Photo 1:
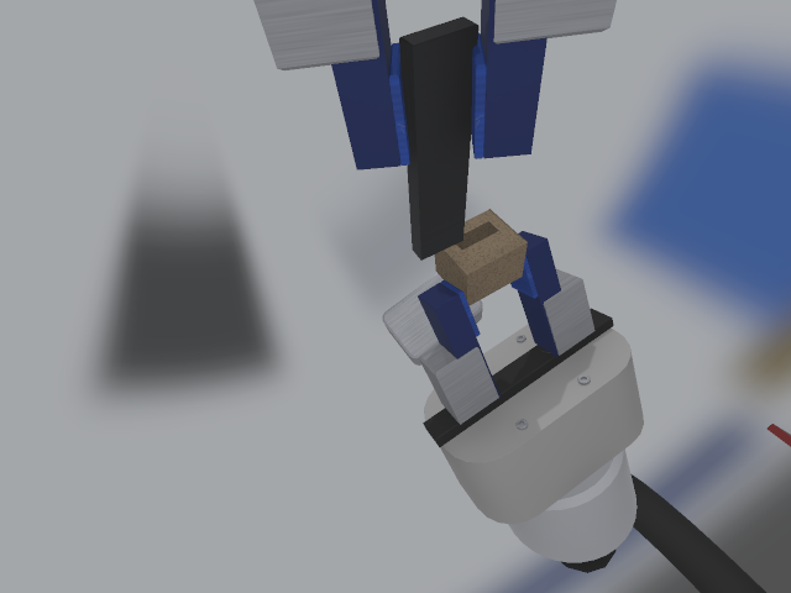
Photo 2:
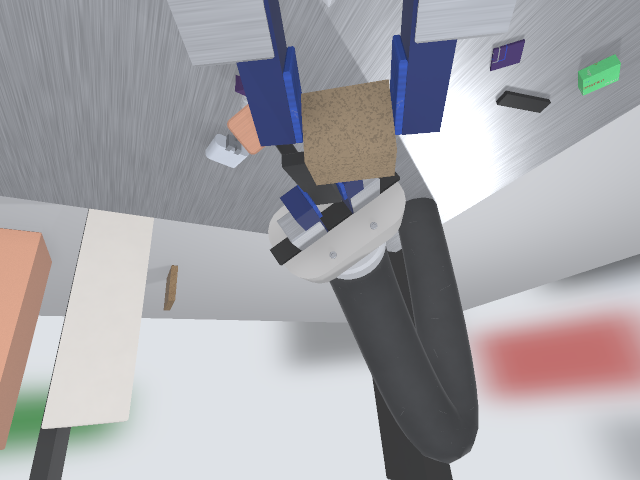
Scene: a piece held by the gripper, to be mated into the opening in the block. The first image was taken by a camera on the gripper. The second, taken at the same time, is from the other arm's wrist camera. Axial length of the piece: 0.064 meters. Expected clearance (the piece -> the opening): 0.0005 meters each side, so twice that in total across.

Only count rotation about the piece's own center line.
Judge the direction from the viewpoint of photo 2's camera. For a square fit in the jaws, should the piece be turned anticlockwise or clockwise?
anticlockwise
